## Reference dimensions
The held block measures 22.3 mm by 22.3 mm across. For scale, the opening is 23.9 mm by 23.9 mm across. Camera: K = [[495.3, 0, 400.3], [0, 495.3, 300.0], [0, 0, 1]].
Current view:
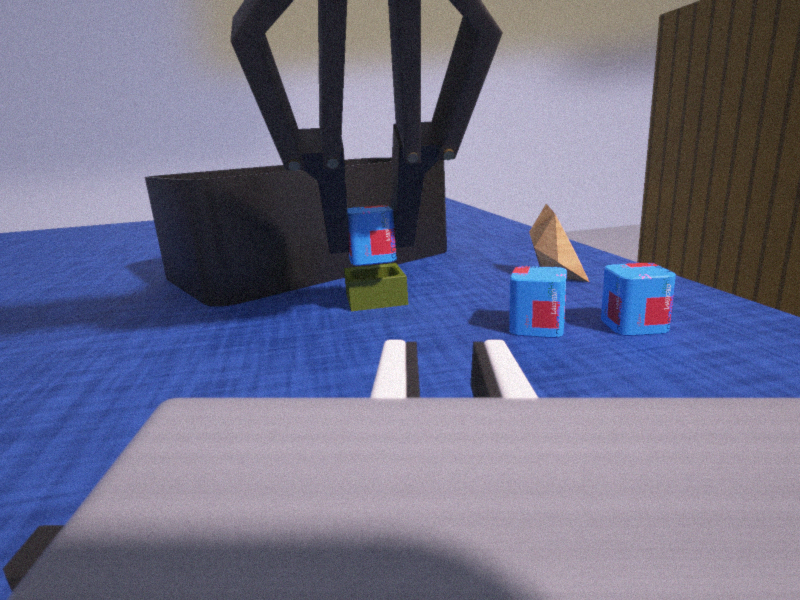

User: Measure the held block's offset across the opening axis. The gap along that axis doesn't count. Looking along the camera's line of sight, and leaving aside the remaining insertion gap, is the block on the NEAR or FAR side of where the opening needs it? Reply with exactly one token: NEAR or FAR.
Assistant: NEAR
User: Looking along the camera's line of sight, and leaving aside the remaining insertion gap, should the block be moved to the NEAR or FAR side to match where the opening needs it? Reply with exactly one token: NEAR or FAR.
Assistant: FAR
